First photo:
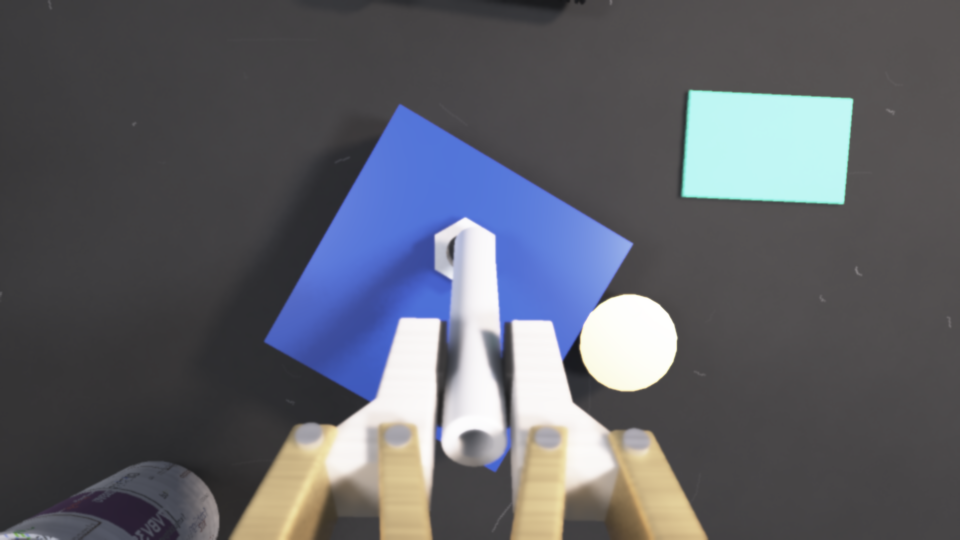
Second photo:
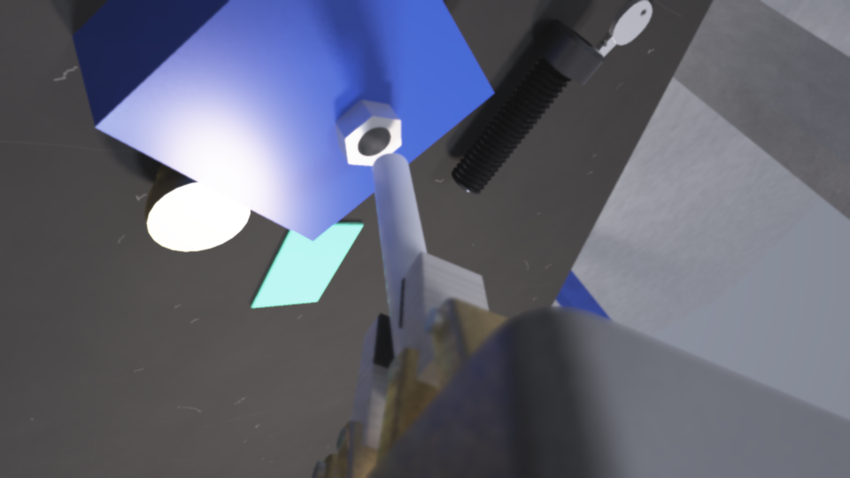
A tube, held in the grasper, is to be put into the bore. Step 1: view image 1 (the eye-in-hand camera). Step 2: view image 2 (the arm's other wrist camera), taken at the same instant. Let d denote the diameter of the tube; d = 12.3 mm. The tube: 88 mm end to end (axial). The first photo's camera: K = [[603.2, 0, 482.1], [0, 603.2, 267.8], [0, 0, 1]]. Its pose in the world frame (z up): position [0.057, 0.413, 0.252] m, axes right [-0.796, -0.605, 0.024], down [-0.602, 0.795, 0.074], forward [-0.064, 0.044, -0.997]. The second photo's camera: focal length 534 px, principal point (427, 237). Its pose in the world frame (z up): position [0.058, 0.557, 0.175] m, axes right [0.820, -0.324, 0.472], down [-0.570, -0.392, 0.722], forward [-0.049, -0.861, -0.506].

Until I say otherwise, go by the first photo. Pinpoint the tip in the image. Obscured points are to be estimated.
(474, 244)
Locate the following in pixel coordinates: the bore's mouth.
(465, 252)
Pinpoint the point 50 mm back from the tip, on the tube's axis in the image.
(474, 331)
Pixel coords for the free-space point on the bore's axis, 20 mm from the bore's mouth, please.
(464, 255)
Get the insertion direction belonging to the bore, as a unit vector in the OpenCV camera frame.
[-0.02, -0.07, 1.00]
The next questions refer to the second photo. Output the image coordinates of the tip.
(390, 168)
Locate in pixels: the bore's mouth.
(374, 142)
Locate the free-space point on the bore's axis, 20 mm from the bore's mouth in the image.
(401, 182)
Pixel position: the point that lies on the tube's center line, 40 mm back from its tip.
(404, 251)
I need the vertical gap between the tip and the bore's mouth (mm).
9.6 mm
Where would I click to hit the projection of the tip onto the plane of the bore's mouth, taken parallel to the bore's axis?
(378, 149)
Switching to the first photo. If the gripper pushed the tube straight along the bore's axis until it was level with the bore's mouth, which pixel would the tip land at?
(474, 243)
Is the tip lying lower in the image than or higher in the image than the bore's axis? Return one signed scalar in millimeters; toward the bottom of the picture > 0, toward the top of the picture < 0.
-3.0
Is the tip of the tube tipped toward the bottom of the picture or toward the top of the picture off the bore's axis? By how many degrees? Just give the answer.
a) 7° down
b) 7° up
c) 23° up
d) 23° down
c
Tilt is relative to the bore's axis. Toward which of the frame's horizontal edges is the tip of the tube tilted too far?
Toward the top edge
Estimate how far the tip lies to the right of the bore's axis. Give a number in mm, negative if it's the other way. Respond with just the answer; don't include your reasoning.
3.0
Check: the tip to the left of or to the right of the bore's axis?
Right
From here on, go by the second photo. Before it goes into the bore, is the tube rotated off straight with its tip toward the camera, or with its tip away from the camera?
It's rotated with its tip away from the camera.
